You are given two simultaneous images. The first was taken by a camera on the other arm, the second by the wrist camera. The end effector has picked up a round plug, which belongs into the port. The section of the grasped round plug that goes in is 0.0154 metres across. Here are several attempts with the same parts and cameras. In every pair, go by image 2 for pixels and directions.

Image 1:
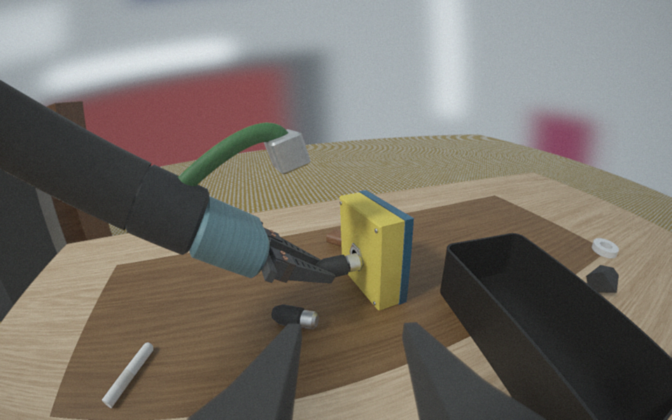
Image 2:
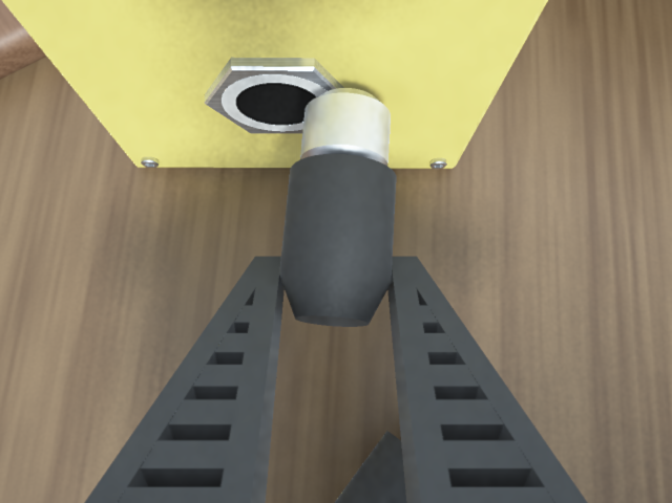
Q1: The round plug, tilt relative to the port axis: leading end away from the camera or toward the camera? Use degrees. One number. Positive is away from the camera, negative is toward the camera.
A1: 0
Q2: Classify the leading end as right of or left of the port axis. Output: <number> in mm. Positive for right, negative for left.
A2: 12.8
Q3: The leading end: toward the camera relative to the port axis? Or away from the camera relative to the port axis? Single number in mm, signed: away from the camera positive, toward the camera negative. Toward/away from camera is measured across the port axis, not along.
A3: -4.1
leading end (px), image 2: (348, 103)
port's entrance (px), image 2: (278, 105)
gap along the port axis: 1.7 mm

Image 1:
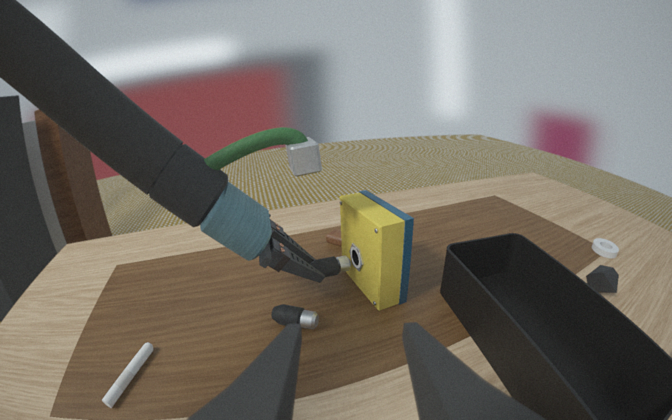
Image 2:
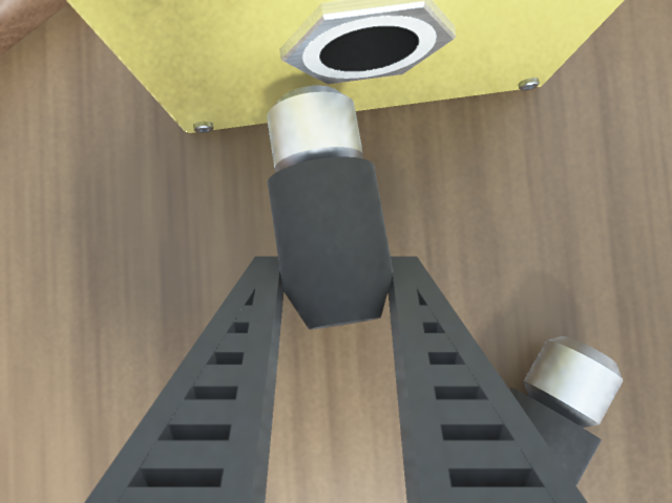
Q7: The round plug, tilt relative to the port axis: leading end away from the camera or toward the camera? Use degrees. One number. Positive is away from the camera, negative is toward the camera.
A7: 4
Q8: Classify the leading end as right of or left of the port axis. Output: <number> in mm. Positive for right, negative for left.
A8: -10.9
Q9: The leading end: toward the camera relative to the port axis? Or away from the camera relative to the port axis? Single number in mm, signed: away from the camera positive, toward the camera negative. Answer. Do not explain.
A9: 10.3
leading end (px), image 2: (308, 100)
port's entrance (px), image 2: (369, 50)
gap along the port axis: 2.6 mm

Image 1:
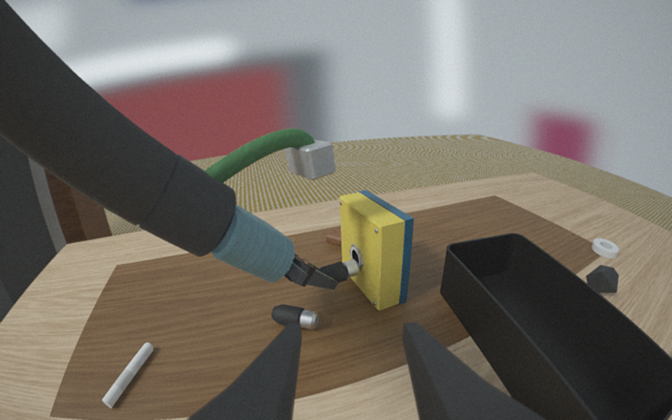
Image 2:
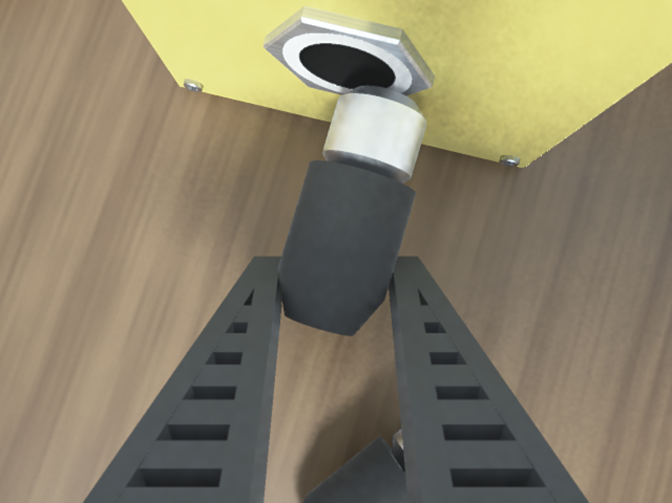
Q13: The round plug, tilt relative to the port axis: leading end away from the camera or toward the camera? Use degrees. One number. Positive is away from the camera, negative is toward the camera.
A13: -4
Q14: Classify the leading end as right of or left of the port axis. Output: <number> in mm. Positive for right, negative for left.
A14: 7.4
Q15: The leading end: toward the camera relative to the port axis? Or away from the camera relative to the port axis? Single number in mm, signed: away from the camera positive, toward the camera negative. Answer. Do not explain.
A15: 5.1
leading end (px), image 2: (386, 99)
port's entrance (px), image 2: (347, 68)
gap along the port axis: 1.3 mm

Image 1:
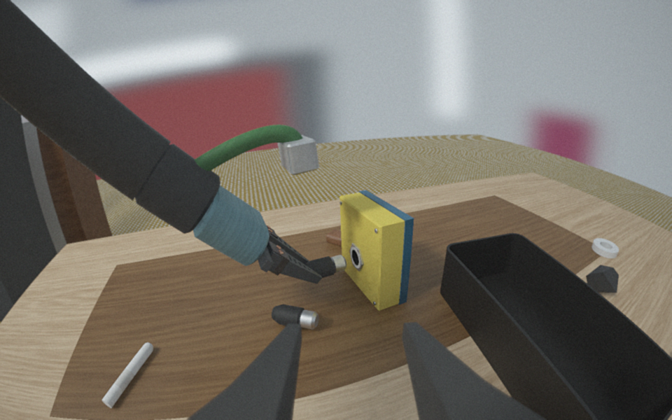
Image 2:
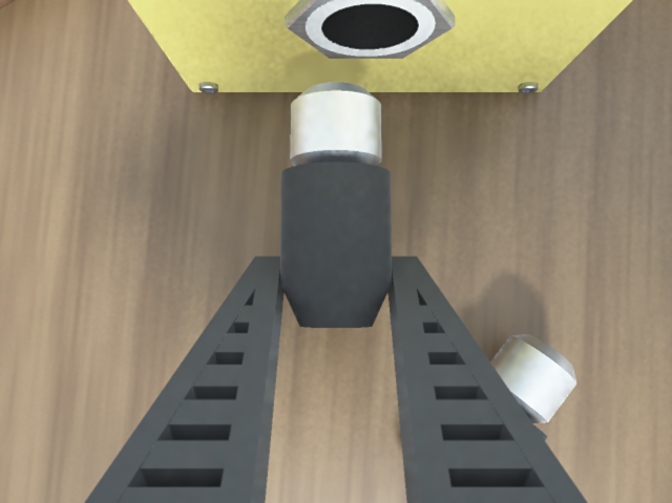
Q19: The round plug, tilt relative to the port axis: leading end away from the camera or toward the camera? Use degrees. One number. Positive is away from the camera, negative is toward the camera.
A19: 0
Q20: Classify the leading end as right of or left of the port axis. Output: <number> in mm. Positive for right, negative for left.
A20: -5.7
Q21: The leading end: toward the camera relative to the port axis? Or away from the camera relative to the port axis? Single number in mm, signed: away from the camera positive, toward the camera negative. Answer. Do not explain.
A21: 5.2
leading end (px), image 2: (335, 94)
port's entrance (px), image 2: (369, 28)
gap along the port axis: 8.9 mm

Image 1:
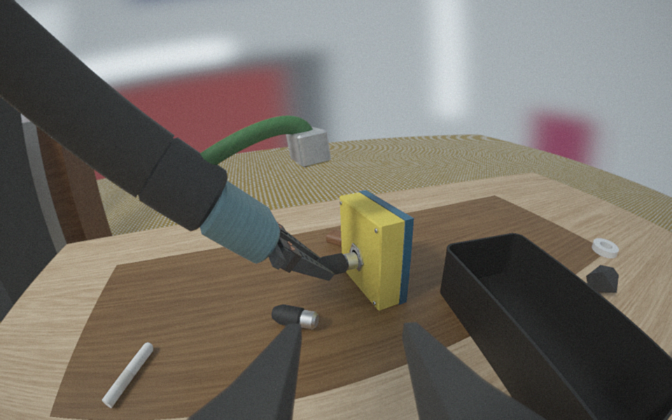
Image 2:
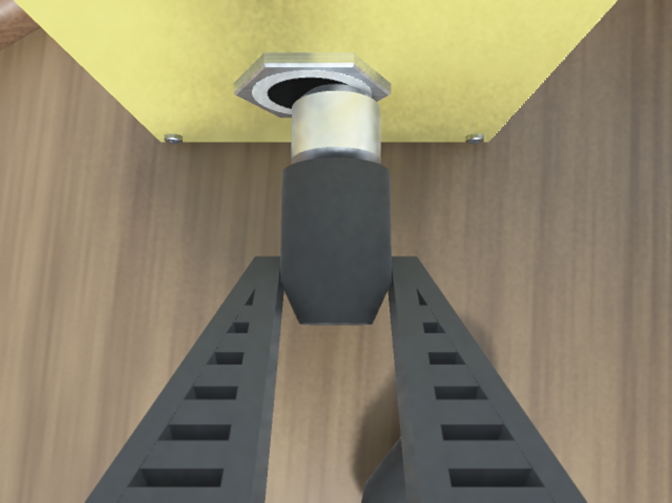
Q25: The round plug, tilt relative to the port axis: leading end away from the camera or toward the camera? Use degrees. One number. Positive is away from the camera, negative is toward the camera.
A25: 3
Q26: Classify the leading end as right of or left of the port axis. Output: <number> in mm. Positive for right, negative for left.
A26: 4.2
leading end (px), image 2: (336, 98)
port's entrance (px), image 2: (312, 95)
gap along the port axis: 0.5 mm

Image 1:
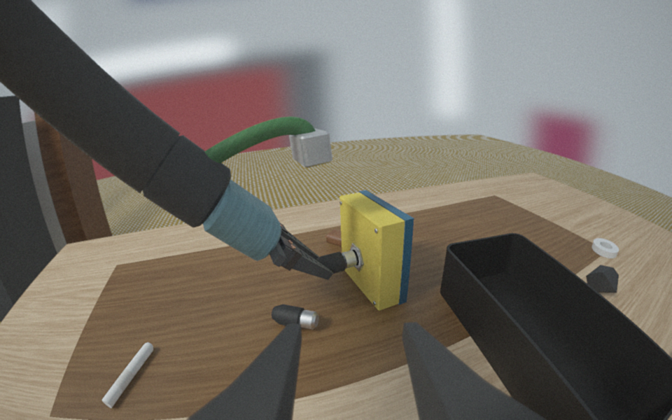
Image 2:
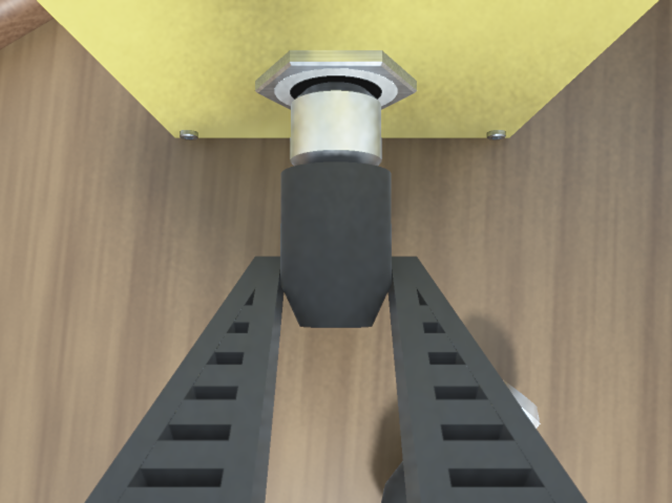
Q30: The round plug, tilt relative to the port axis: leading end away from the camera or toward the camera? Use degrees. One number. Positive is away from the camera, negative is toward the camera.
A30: 0
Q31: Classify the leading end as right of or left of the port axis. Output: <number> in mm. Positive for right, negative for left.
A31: 0.0
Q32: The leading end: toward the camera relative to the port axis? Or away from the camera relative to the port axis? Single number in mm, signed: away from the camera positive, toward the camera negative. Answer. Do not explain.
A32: 0.0
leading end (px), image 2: (336, 94)
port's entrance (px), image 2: (336, 93)
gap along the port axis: 0.2 mm
